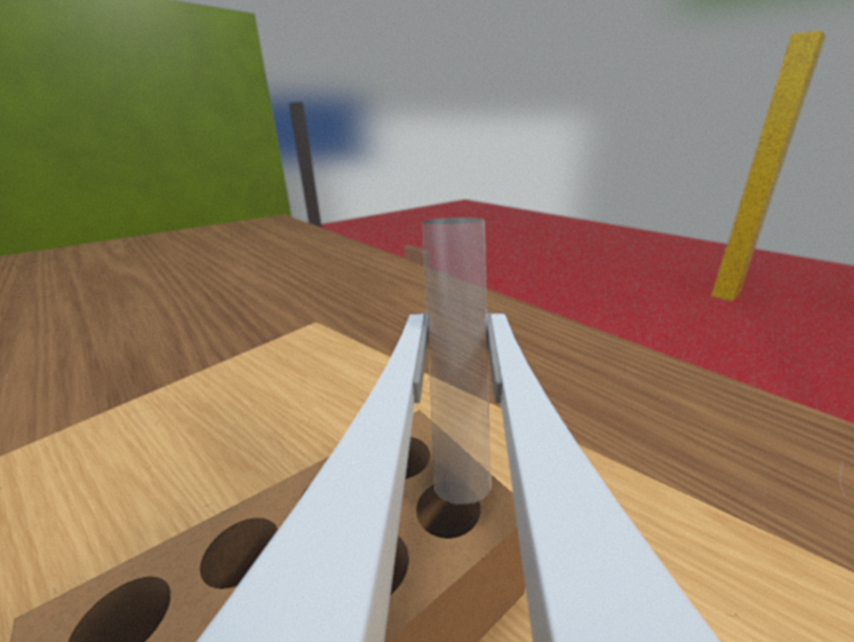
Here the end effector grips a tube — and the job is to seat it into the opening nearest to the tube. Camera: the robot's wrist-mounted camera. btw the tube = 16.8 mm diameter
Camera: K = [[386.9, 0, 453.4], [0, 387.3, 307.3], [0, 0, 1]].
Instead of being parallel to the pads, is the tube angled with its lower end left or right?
right
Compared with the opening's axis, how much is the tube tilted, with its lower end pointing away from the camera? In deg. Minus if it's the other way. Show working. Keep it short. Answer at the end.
If it were straight, the tube would be seen about 40° from end-on
It's seen about 58° from end-on
Its upper end leans 58 - 40 = 18° away from the camera, so its lower end points towards the camera
So: -18
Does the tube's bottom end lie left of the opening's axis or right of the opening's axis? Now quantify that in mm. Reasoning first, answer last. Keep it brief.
Lower end at (462, 488), opening at (448, 507)
Gap along the axis ≈ 6.3 mm
Pushed straight in, it lands at (462, 503)
Its miss has a component of 14.4 px right
Scale that way ≈ 3.32 px/mm
Offset = 14.4 / 3.32 = 4.3 mm
So: 4.3 mm right
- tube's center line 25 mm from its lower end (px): (460, 407)
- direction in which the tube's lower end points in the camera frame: [0.04, 0.99, 0.12]
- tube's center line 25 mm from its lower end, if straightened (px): (463, 422)
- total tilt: 18 degrees
